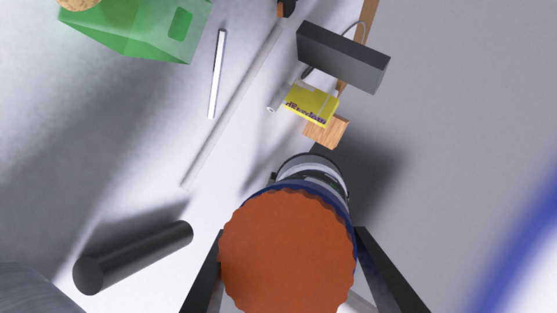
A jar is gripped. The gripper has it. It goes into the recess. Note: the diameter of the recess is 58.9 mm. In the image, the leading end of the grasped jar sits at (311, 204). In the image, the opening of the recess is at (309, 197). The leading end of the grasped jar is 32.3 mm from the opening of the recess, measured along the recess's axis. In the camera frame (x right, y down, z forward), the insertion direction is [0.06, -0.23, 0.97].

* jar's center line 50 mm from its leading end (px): (305, 217)
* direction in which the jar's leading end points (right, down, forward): [0.18, -0.01, 0.98]
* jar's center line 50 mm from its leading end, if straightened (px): (314, 235)
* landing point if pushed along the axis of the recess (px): (310, 190)
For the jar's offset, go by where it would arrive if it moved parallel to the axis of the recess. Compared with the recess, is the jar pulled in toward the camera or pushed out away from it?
Pulled in
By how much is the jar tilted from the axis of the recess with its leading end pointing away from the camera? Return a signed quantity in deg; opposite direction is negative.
13
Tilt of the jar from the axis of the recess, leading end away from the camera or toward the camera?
away
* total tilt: 14 deg
